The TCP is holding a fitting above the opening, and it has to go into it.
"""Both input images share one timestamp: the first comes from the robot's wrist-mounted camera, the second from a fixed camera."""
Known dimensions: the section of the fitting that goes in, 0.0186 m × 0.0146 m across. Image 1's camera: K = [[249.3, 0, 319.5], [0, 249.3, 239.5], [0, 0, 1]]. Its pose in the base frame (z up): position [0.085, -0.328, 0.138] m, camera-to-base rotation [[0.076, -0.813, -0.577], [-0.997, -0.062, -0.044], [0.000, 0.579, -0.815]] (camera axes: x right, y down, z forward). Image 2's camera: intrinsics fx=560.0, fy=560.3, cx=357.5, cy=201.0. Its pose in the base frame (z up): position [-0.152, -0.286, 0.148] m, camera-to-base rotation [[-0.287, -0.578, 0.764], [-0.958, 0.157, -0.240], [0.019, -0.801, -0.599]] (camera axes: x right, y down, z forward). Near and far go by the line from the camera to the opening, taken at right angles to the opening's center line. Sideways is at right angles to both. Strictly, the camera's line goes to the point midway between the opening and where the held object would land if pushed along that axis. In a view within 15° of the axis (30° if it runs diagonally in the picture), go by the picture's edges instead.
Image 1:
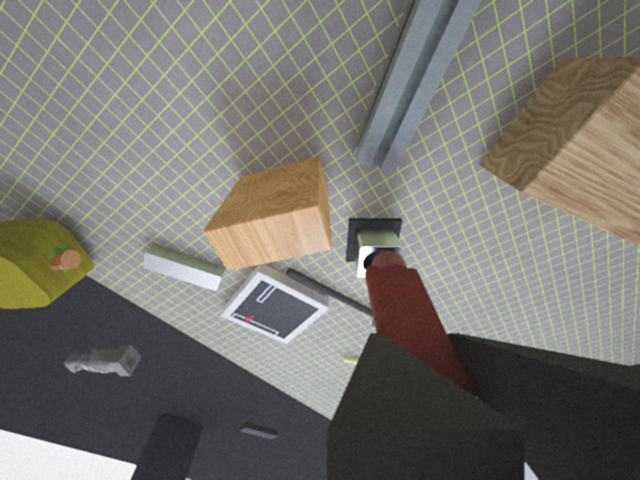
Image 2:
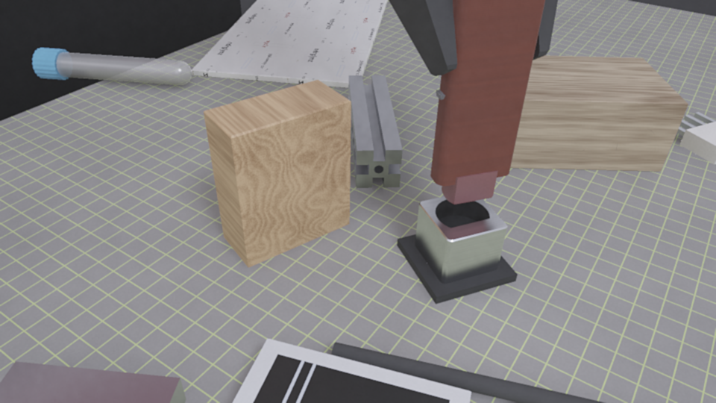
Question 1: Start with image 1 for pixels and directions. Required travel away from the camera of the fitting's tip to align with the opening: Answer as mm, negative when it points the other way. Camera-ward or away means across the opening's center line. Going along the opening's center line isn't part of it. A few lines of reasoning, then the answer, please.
Image 1: tip at [387, 263], opening at [378, 262]
Image 2: tip at [466, 193], opening at [462, 213]
Let g be the gap along the axis, d the offset away from image 1's camera, and s the offset to the right in image 1
s ≈ 4.8 mm
In image 1 it looks 1.6 mm out along the axis: 0.67 g + 0.74 d - 0.02 s = 1.6
In image 2 it looks 7.7 mm out along the axis: 0.8 g - 0.33 d + 0.5 s = 7.7
Solving: g = 5.5 mm, d = -2.7 mm
=> +2.7

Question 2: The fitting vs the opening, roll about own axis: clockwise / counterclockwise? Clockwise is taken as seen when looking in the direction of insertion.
clockwise
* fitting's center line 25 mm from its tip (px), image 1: [398, 296]
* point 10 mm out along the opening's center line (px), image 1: [382, 274]
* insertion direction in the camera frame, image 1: [0.00, -0.58, 0.82]
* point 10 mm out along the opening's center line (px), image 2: [466, 191]
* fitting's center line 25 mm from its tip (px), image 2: [476, 132]
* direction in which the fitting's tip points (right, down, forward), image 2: [-0.01, 0.80, 0.60]
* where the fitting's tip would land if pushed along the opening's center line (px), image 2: [465, 205]
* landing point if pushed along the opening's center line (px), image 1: [385, 257]
